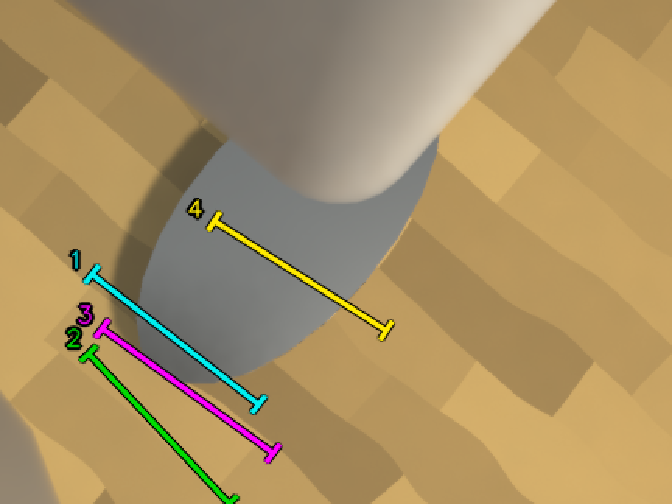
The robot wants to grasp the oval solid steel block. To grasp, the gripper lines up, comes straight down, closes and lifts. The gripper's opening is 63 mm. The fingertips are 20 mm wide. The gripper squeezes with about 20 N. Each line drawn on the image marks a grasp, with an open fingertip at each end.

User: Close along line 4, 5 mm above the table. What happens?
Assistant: A finger hits the oval solid steel block on the way in.
